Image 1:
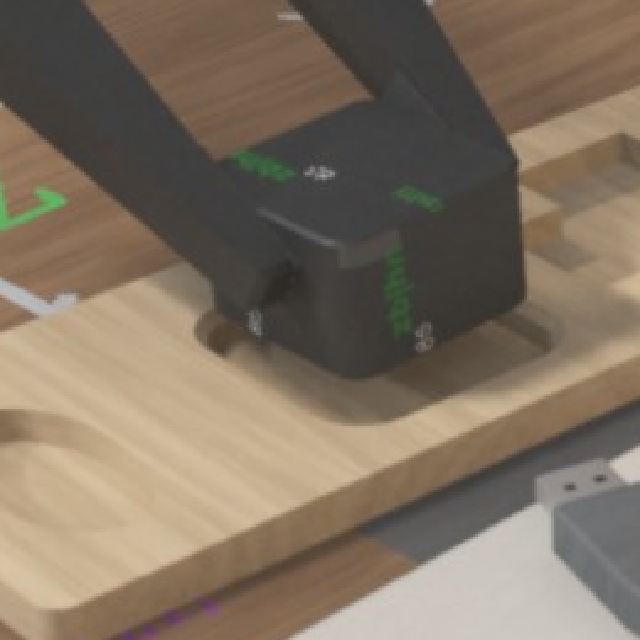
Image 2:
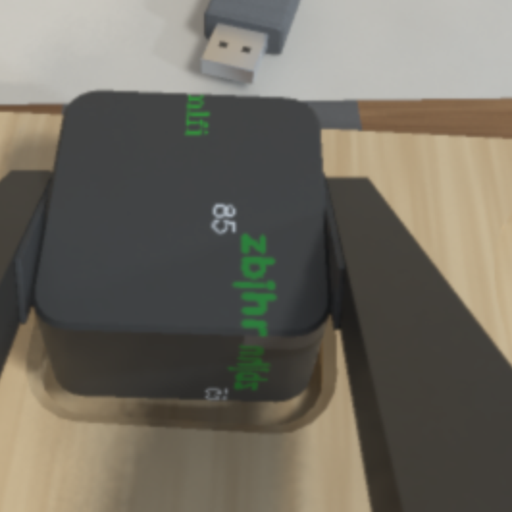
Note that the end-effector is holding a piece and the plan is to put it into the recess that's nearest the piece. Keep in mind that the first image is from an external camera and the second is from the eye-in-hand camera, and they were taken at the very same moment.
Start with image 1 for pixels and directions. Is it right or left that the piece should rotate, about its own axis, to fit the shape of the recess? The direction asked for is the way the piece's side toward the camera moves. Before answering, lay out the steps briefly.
Across its leading end, its midline runs from x=280, y=346 to x=458, y=261
Matched to the recess, that would run from x=277, y=344 to x=461, y=263
So it's rolled about 2° right
=> left
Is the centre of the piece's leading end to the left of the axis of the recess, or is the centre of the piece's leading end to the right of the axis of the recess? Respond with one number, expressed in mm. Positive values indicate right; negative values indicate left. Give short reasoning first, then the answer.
Leading end at x=371, y=303, recess at x=379, y=330
Gap along the axis ≈ 4.2 mm
Pushed straight in, it lands at x=372, y=325
Its miss has a component of 7.2 px left
Scale that way ≈ 5.98 px/mm
Offset = 7.2 / 5.98 = 1.2 mm
=> -1.2
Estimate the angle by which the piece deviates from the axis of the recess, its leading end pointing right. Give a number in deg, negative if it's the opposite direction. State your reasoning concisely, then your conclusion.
Leading end at x=371, y=303
20 mm back along its center line: x=360, y=196
If it were straight, that would be at x=364, y=196
The difference has a component of 4.9 px left
At about 6.12 px/mm, that's 4.9 / 6.12 = 0.8 mm
Its top leans asin(0.8 / 20) = 2° that way, so its leading end points right
=> 2
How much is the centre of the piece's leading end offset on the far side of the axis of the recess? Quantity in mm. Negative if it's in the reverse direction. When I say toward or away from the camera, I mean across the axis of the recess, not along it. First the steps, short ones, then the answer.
Image 1: leading end at x=371, y=303, recess at x=379, y=330
Image 2: leading end at x=187, y=280, recess at x=189, y=280
Let g be the gap along the axis, d the offset away from image 1's camera, and s the offset to the right in image 1
s ≈ -1.2 mm
In image 1 it looks 4.6 mm out along the axis: 0.87 g + 0.49 d = 4.6
In image 2 it looks 0.1 mm out along the axis: 0.48 g - 0.63 d + 0.6 s = 0.1
Solving: g = 4.2 mm, d = 1.9 mm
=> 1.9
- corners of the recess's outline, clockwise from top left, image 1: x=185, y=325, x=402, y=238, x=574, y=335, x=354, y=431
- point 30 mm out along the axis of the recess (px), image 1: x=370, y=169
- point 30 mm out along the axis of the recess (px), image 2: x=185, y=179
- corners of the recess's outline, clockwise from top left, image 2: x=79, y=165, x=321, y=178, x=325, y=424, x=28, y=405
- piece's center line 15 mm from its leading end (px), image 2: x=187, y=234
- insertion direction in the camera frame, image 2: [-0.02, 0.66, 0.75]
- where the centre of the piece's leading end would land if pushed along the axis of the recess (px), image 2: x=187, y=292
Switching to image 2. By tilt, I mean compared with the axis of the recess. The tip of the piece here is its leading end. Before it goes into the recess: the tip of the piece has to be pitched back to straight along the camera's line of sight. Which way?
Toward the lens
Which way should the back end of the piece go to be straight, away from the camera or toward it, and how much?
Away from the camera, 2 degrees.
